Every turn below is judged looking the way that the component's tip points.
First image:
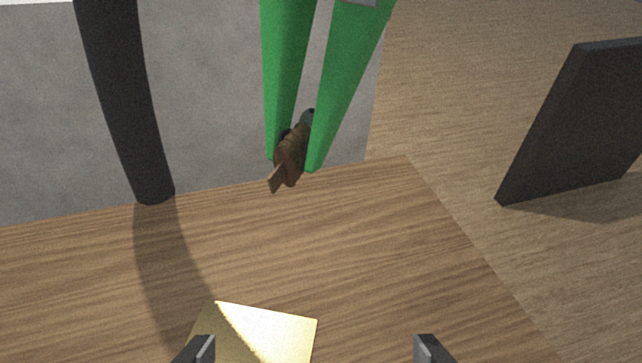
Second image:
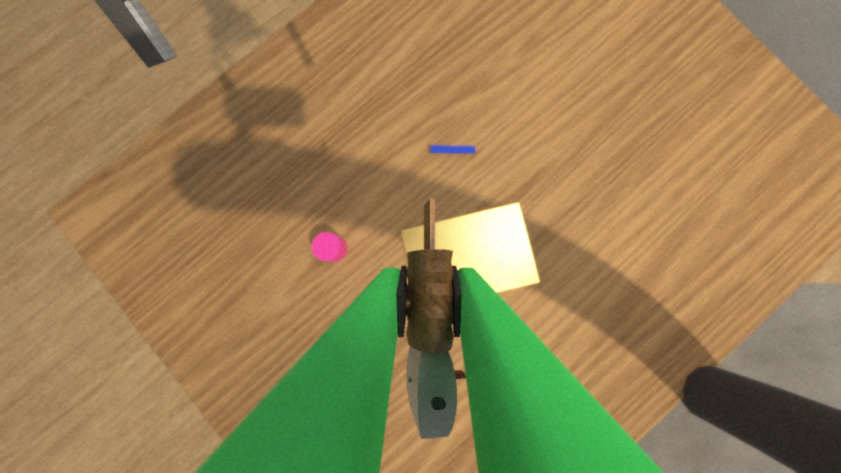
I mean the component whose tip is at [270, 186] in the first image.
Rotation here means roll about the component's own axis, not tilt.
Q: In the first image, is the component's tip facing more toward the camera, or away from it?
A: toward
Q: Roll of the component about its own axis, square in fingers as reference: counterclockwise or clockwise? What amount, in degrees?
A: clockwise, 11°
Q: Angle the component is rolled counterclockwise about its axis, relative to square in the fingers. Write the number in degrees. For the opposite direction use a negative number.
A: -11
